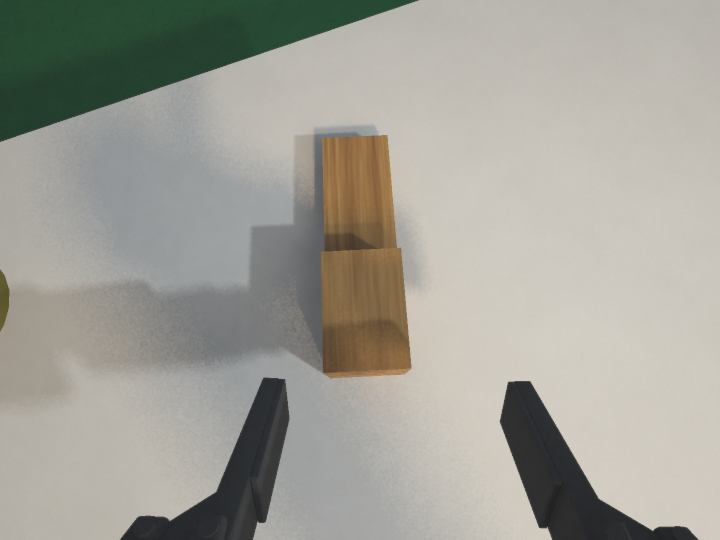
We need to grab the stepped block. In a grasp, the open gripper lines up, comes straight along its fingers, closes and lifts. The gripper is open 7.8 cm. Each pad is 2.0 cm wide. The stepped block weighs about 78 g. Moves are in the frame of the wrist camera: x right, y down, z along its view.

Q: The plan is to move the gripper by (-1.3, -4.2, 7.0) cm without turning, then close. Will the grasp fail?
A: No.

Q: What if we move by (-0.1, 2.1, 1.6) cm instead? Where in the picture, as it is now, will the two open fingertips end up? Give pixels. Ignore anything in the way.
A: (292, 437) and (486, 440)

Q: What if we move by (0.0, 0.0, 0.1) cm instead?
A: (288, 397) and (502, 400)
